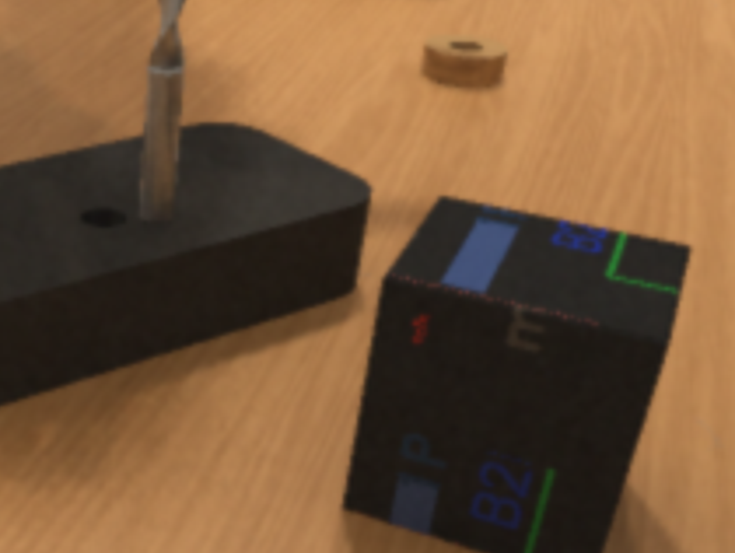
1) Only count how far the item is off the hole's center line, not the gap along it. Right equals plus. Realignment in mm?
-10.0 mm

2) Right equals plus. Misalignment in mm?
10.0 mm
